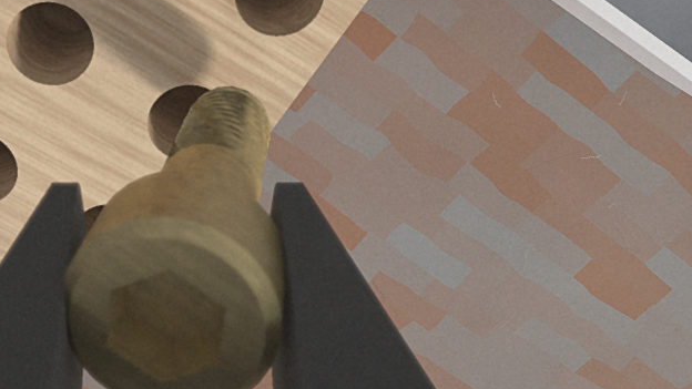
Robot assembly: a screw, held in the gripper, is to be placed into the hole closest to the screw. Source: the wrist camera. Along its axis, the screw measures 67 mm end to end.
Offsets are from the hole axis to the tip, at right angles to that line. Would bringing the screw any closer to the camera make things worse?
Yes

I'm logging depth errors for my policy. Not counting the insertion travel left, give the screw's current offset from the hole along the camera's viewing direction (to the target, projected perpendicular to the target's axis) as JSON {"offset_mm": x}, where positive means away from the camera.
{"offset_mm": -4.1}

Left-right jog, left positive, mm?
7.6 mm

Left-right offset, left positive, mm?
-7.6 mm

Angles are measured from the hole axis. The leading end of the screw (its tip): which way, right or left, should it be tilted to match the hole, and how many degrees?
Left, 9°

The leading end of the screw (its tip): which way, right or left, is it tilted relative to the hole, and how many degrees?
Right, 9°

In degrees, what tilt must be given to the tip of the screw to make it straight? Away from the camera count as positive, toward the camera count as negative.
-6°

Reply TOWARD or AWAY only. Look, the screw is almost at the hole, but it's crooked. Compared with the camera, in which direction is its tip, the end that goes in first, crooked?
AWAY
